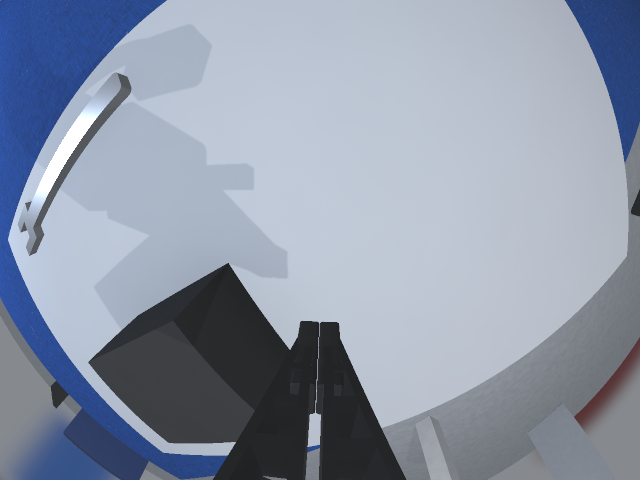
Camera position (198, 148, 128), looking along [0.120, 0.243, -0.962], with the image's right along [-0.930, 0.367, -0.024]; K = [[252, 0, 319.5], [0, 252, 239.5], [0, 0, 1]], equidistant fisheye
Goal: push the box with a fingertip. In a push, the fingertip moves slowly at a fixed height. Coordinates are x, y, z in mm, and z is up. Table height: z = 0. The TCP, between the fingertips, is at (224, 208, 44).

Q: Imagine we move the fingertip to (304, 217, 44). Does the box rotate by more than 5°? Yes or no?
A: No
